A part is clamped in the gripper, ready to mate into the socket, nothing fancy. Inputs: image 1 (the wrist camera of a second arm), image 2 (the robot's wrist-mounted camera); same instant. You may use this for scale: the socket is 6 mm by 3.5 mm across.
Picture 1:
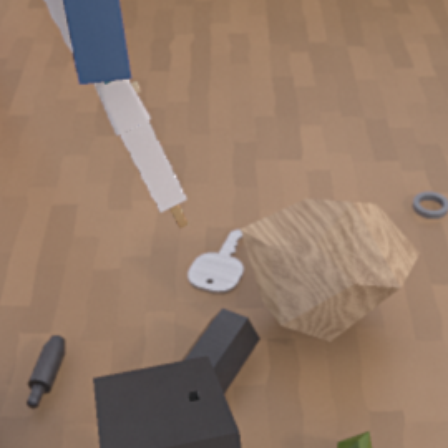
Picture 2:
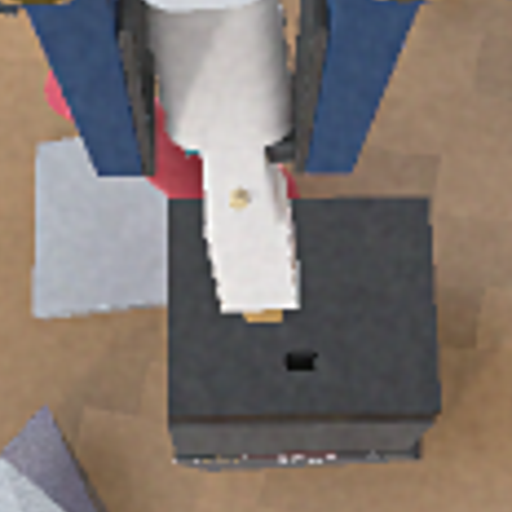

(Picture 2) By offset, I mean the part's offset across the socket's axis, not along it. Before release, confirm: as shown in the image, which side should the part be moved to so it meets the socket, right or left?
Right
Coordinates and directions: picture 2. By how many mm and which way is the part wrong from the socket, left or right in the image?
8.2 mm left
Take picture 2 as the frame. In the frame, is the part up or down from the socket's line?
It's down from the line in the frame.
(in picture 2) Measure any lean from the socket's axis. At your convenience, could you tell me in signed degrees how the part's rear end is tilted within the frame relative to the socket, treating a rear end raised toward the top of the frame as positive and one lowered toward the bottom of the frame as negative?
+18°
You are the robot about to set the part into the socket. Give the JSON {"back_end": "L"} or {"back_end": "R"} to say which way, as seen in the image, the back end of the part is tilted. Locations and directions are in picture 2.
{"back_end": "L"}
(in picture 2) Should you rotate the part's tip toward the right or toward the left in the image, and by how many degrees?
Toward the left, 6°
